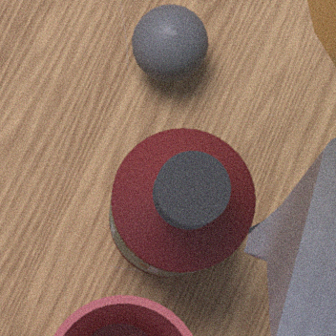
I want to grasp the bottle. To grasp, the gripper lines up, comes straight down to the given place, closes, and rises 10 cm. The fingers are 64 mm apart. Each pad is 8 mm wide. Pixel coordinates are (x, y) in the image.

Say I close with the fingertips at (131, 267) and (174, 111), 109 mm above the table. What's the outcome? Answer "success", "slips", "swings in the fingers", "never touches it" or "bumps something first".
slips
